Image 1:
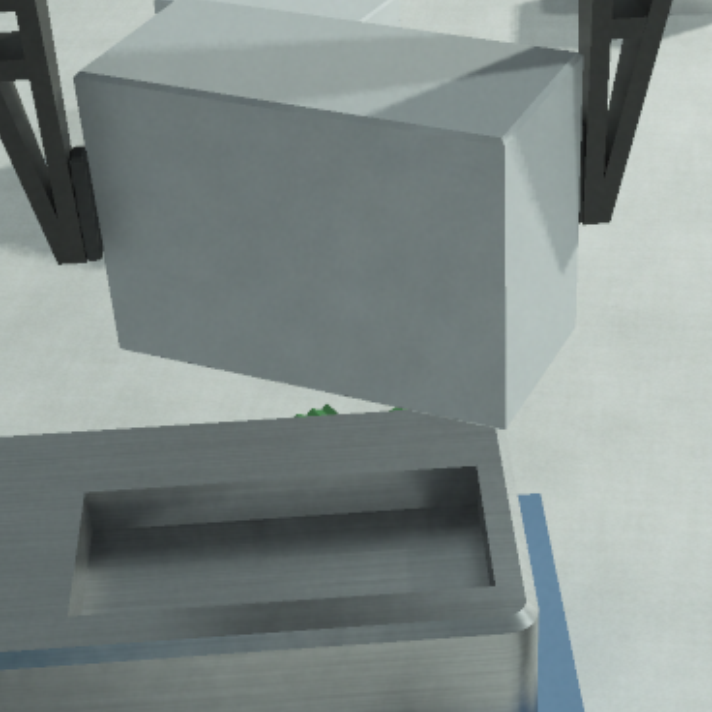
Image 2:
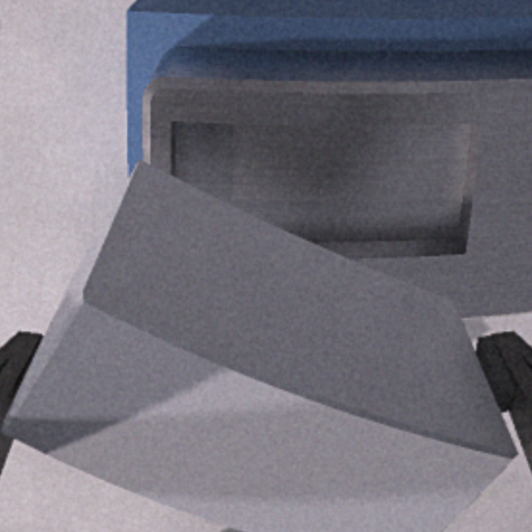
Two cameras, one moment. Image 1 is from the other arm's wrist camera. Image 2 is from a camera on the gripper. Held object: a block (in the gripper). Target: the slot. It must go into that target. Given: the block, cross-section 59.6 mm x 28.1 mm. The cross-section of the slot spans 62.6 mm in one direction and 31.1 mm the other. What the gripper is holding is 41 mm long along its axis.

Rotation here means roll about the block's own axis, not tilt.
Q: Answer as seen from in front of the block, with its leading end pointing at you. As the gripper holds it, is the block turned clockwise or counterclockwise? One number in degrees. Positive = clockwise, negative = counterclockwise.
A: -28.7
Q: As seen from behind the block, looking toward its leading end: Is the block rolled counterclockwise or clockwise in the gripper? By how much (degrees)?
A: Clockwise, 28.7°
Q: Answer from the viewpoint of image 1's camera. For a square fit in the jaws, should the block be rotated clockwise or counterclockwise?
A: Counterclockwise
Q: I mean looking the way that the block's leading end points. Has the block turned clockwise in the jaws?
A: Yes
